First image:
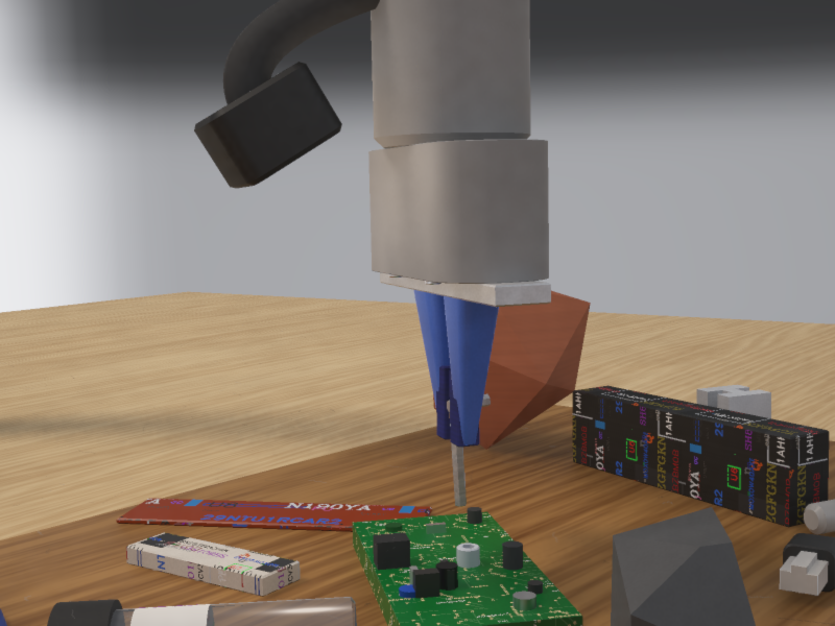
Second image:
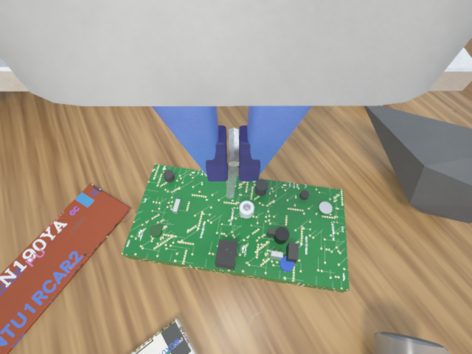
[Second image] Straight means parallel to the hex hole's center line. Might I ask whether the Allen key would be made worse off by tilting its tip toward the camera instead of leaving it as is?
No
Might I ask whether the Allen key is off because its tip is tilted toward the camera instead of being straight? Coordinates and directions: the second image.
No
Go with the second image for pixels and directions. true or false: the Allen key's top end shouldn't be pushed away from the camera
false
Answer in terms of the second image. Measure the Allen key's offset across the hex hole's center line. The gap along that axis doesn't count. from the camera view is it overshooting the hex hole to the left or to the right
to the left
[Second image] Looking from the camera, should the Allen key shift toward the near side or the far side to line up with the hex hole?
Near side
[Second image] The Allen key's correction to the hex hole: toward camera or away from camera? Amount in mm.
Toward camera, 0.8 mm.
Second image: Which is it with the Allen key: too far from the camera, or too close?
Too far from the camera, 0.8 mm.
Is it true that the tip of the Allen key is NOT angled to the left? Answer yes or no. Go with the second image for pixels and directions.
no
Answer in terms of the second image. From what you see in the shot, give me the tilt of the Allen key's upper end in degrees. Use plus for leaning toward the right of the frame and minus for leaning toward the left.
3°
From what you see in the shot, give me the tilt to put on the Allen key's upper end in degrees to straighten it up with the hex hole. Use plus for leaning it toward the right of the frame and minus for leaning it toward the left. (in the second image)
-3°
